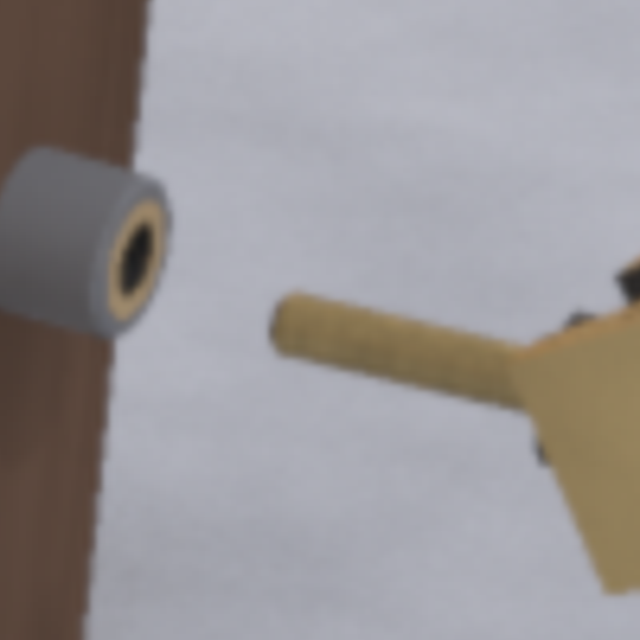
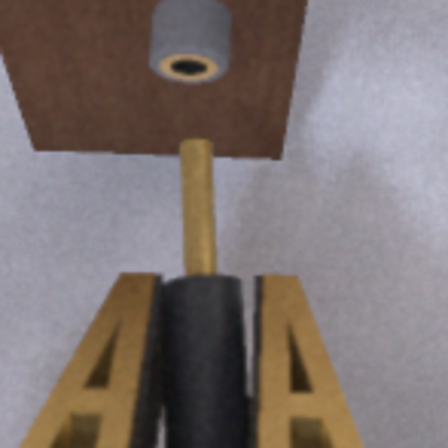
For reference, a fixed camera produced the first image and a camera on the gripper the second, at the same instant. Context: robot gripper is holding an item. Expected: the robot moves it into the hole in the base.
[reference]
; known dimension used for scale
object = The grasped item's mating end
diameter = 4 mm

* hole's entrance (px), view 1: (135, 259)
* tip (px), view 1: (277, 321)
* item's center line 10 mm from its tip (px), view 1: (434, 358)
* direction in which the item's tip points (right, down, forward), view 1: [-0.91, -0.23, 0.34]
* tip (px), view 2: (195, 140)
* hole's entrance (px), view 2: (188, 67)
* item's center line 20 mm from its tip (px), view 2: (202, 302)
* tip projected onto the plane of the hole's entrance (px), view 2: (199, 74)
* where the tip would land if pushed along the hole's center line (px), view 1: (143, 283)
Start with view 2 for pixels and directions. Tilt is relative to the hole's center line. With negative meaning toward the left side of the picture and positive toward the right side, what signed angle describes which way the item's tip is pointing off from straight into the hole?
-5.4°
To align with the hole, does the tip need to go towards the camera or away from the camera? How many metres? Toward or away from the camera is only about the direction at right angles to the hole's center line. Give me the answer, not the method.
0.002 m towards
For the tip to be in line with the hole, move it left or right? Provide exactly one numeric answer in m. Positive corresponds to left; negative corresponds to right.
+0.001
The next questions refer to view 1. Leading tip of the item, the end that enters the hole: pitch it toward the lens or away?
Away
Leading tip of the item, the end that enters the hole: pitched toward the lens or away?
Toward the lens
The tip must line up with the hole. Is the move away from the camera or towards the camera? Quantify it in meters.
0.002 m towards
